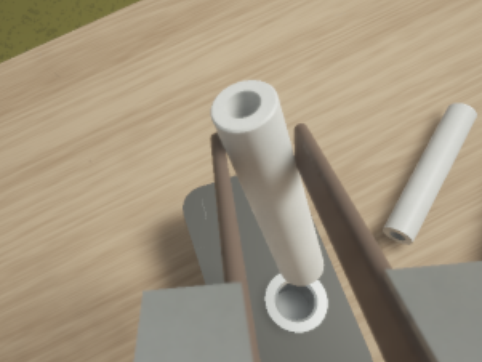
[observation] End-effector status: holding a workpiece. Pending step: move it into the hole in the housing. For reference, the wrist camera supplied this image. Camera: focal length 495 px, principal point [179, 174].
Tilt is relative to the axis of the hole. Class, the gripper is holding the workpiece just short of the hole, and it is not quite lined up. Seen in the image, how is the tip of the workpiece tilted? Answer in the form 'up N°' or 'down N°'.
down 13°
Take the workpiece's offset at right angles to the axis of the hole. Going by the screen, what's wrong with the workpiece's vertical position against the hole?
It's high
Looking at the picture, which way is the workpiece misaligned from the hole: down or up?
Up
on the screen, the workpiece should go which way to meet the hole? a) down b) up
a
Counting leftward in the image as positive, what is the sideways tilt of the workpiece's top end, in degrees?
14°
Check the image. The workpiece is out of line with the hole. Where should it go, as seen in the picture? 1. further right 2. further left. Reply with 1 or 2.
1
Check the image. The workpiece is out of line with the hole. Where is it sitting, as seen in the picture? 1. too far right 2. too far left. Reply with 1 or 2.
2
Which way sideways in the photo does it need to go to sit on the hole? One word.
right
